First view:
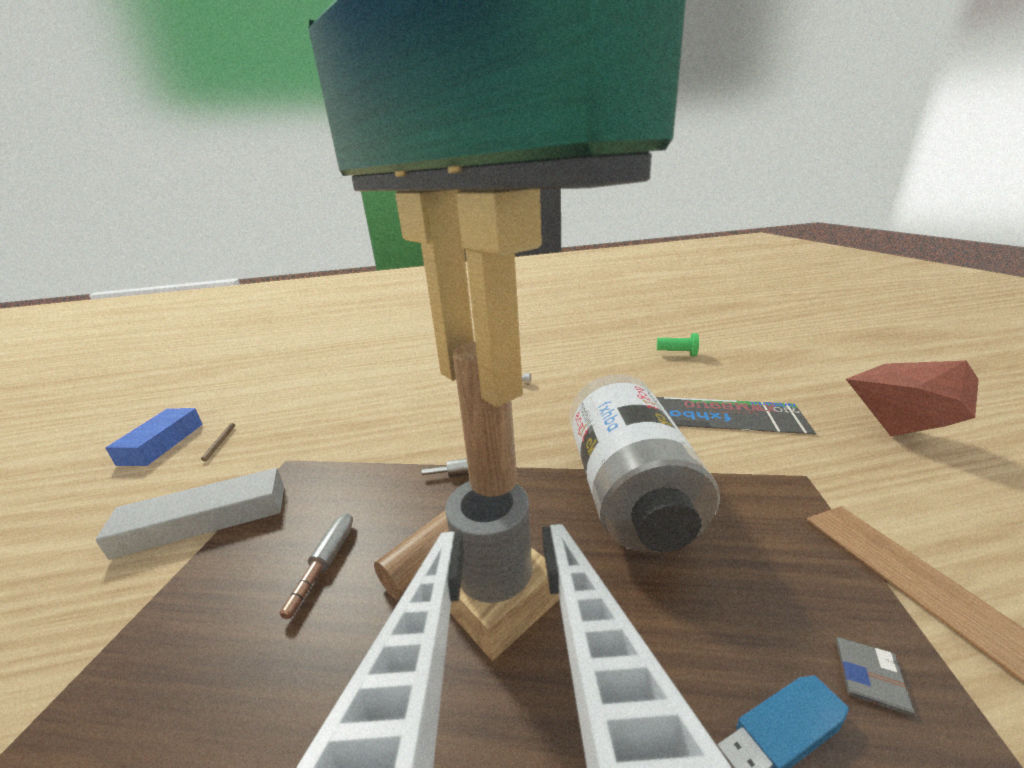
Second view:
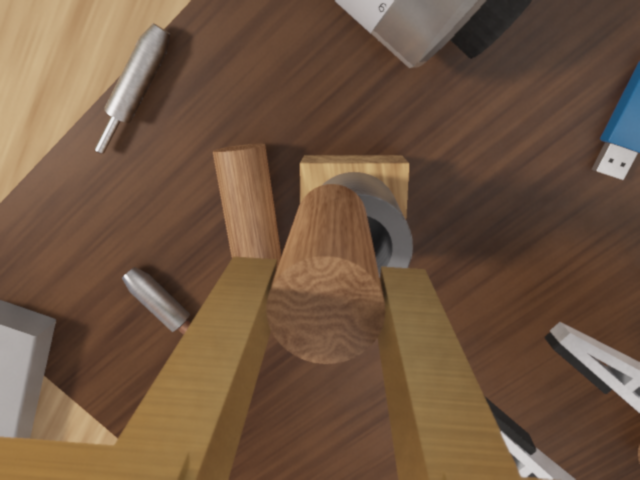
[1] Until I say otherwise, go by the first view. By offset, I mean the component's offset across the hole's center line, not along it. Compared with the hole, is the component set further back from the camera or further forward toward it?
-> Further back
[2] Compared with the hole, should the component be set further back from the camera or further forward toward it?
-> Further forward
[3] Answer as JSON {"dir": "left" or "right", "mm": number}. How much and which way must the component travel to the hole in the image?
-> {"dir": "left", "mm": 4}
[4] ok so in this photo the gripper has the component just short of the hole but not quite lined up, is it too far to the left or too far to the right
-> too far to the right
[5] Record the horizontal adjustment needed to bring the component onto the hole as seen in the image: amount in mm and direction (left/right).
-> 4 mm left
